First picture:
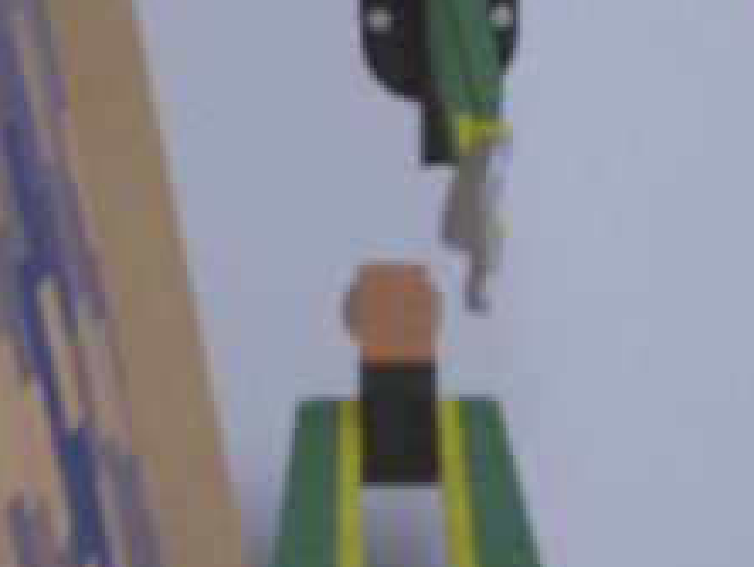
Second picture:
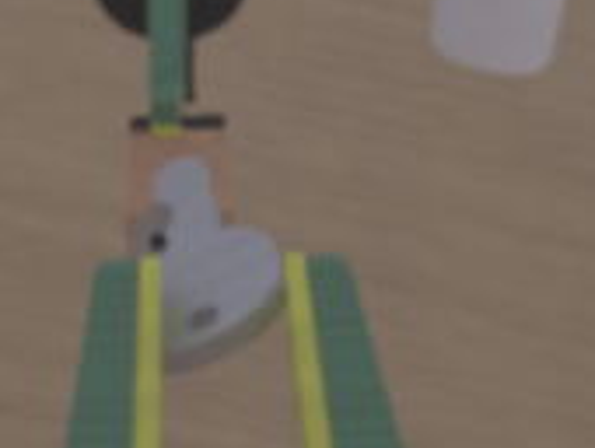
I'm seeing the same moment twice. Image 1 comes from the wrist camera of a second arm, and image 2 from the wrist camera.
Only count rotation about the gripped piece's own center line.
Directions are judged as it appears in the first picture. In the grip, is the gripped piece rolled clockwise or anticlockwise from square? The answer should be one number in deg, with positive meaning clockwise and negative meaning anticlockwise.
23

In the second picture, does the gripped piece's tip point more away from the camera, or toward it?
Away

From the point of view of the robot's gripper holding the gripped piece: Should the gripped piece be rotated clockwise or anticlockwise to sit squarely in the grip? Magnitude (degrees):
Clockwise, 23°
